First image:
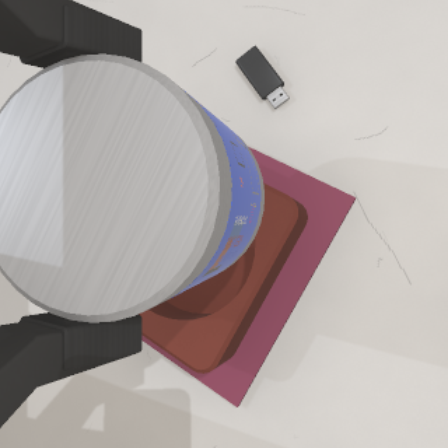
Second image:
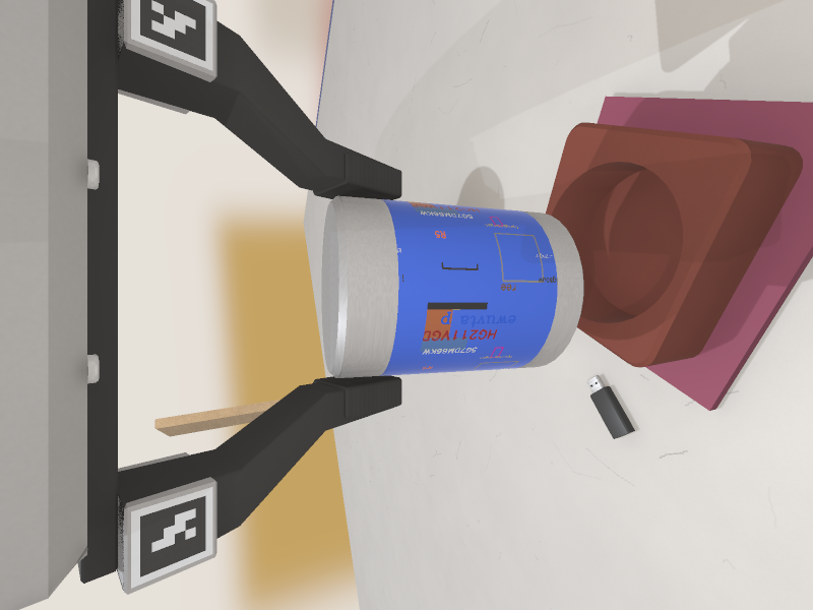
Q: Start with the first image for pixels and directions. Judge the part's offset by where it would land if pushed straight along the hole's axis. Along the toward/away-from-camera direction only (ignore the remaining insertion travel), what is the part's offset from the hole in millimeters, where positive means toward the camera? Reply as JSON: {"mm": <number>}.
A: {"mm": 7.6}
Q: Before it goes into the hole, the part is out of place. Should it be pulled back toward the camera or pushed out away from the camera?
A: Pushed out
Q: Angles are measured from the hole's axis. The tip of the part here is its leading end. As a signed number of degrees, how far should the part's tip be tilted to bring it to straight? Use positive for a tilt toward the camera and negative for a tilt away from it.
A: +5°
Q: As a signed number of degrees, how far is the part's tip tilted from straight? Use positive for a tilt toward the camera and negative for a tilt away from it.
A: -5°
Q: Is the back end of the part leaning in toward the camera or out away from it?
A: toward
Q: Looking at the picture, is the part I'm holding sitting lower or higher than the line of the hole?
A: higher
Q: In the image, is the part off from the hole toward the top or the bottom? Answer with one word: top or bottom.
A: top
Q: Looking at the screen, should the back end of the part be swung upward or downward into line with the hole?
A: upward
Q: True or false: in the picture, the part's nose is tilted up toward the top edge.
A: True
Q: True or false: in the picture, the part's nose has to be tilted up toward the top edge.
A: False
